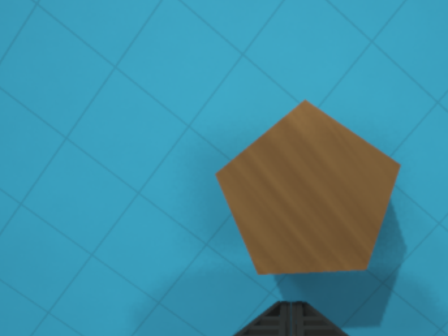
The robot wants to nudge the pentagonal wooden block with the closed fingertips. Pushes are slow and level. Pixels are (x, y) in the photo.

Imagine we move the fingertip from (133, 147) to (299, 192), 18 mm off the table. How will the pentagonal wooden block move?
It slides along with almost no turn.

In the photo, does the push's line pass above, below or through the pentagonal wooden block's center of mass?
Through it

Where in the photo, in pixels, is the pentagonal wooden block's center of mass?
(307, 191)

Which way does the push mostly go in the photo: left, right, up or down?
right
